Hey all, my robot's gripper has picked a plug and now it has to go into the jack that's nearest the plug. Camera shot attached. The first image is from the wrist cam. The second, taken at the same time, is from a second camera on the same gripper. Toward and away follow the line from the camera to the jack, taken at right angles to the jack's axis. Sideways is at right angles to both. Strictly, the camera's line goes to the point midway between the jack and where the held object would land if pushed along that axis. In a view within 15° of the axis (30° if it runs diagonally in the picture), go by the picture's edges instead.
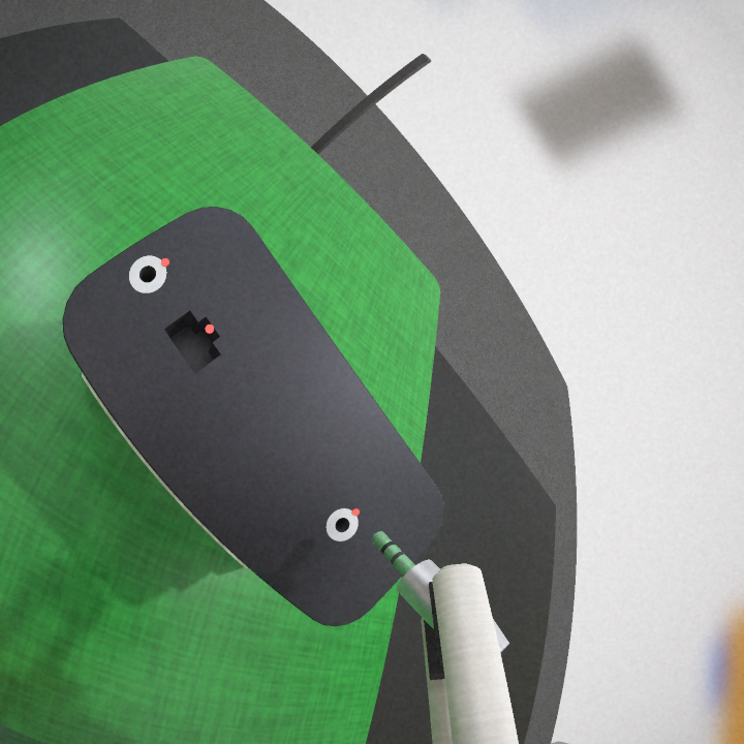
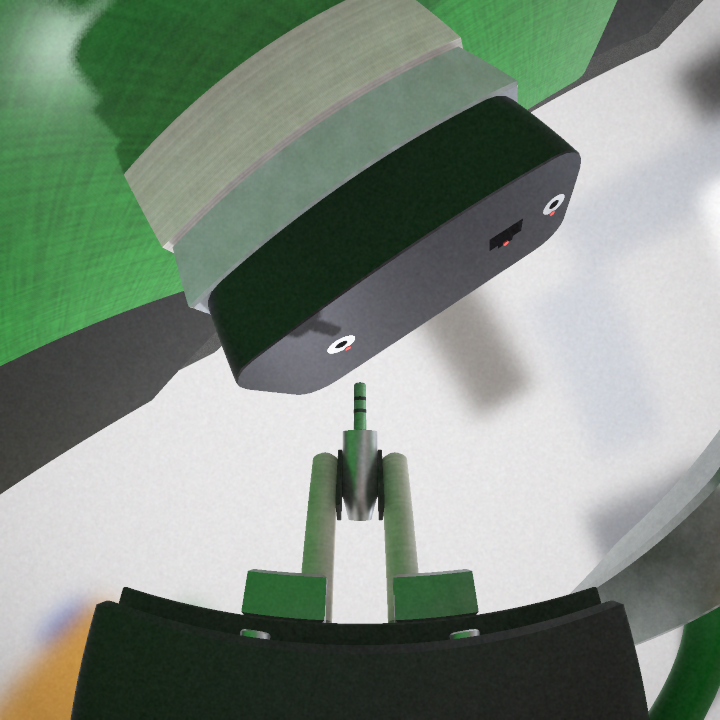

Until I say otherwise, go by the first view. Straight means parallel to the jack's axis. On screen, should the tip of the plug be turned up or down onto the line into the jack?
down
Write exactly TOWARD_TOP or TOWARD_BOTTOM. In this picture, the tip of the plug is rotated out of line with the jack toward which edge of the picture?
TOWARD_TOP
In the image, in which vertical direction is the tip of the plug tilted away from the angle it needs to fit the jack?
Up
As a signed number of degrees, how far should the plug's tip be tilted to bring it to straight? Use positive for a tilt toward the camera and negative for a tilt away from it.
-24°
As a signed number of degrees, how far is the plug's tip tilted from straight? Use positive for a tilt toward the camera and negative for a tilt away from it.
+24°
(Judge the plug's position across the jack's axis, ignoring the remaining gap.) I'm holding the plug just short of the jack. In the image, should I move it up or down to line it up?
down
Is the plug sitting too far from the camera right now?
Yes
